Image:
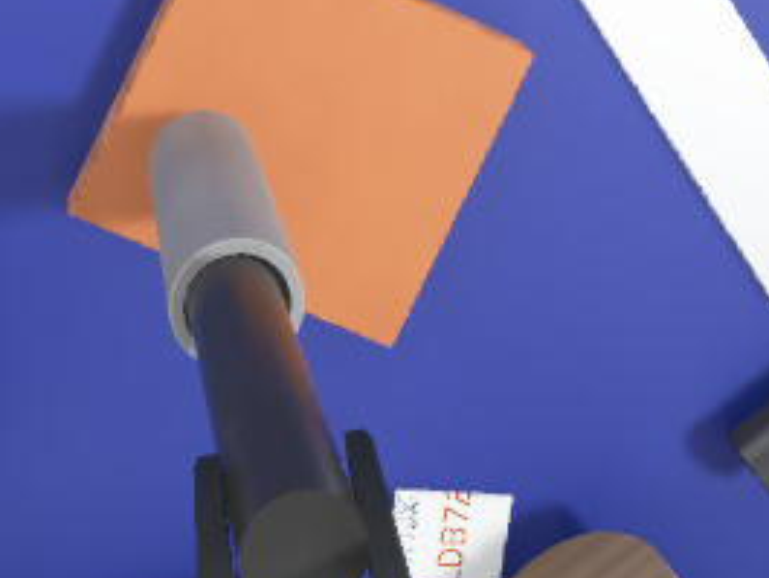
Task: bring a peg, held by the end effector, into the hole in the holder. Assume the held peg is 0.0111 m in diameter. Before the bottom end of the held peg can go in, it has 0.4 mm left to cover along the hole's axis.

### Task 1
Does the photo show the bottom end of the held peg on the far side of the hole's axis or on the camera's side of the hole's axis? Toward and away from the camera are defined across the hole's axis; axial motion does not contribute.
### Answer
Camera's side
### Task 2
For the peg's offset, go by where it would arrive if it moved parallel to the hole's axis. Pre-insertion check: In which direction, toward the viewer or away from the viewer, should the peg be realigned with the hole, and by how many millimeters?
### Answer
Away from the viewer, 1 mm
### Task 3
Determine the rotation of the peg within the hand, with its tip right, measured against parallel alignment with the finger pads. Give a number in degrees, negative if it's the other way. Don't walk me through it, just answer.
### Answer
-4
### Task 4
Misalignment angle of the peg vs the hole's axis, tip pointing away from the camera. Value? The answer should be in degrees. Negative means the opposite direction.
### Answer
2
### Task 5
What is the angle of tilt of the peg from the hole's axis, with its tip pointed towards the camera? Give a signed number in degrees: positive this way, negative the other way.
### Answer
-2
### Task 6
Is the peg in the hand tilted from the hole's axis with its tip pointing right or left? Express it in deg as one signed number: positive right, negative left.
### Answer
-1
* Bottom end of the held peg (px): (234, 302)
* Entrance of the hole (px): (237, 306)
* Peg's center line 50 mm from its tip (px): (302, 547)
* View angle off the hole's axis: 26°
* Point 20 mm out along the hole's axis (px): (259, 393)
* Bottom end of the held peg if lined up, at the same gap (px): (238, 307)
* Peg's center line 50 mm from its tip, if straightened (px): (300, 572)
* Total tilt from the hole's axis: 3°
